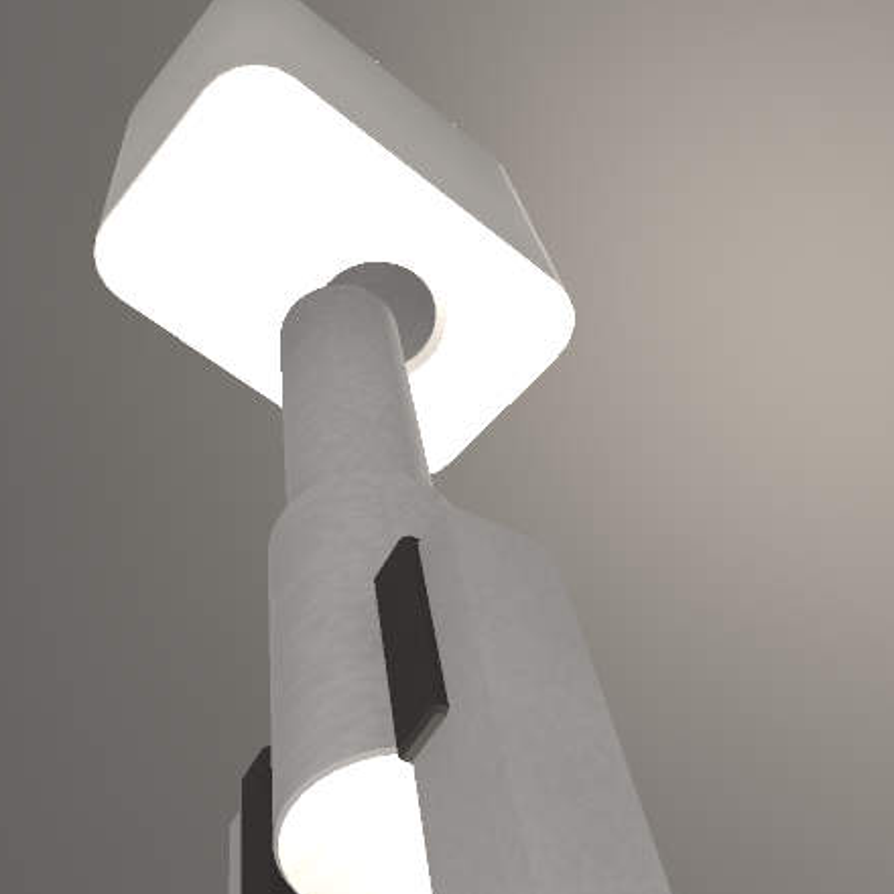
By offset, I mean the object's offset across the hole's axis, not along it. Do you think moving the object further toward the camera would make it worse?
No
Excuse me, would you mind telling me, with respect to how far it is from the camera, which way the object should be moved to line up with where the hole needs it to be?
Nearer the camera
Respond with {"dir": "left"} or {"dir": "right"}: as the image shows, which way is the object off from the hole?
{"dir": "left"}
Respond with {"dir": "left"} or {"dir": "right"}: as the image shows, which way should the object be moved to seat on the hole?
{"dir": "right"}
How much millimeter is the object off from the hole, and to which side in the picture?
6.6 mm to the left
